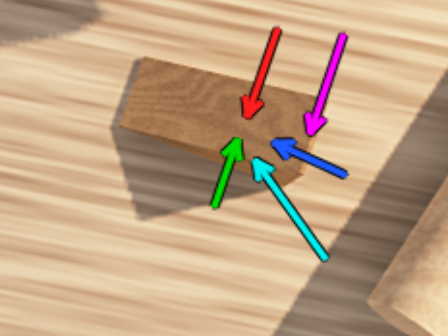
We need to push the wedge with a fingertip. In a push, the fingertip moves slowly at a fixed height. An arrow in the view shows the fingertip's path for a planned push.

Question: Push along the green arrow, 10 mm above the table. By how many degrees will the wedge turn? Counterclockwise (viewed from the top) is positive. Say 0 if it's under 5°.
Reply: 0
